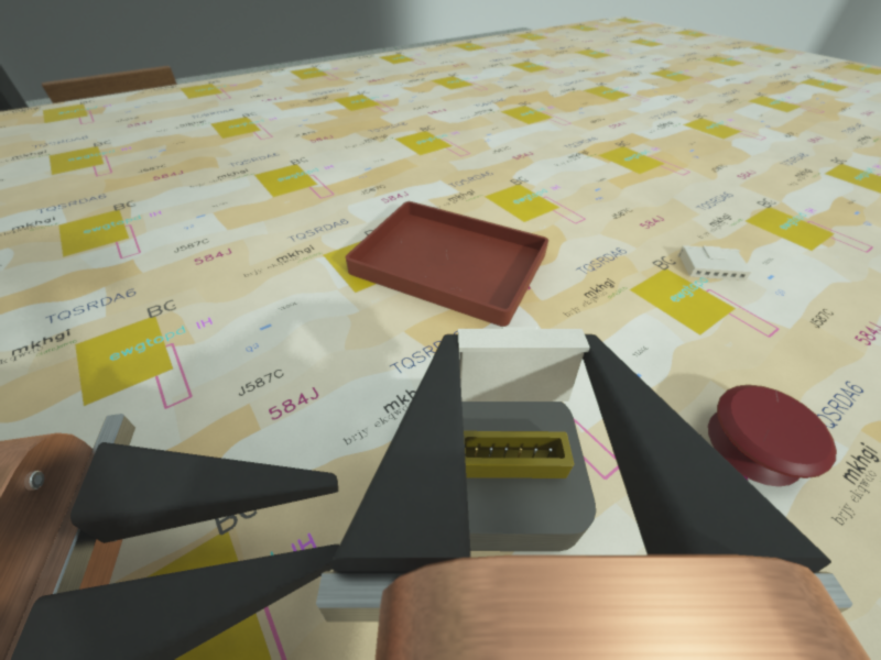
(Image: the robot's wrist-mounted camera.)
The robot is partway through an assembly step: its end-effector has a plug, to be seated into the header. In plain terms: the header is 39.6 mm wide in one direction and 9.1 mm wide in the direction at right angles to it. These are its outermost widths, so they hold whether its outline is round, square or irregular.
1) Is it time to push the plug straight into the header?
No. Tilt the plug's upper end 3° to the right and 6° nearer to the camera, pivoting on its bottom. Move the plug 6 mm to the right and 4 mm nearer to the camera. Then push it straight in.

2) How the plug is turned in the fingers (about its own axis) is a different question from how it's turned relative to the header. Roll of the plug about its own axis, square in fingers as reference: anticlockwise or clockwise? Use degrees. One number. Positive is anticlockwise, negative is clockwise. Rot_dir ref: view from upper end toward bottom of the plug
0
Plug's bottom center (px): x=512, y=393
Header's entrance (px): x=514, y=447
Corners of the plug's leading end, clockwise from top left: x=458, y=384, x=564, y=384, x=569, y=402, x=459, y=402
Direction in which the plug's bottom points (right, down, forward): [0.00, 0.77, 0.64]
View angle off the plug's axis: 42°
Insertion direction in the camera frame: [-0.01, 0.69, 0.72]
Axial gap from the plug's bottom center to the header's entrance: 29 mm
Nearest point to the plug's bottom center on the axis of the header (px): x=526, y=407
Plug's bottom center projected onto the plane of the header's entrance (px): x=502, y=434
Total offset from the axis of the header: 7 mm
